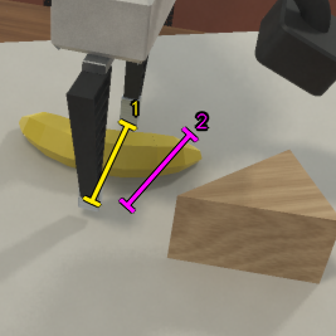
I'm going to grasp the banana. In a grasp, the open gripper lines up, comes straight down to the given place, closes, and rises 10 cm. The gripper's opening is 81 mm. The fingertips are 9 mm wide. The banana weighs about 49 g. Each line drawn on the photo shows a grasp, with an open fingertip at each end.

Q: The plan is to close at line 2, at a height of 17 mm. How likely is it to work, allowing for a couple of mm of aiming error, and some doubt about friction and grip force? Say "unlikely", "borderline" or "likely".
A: unlikely
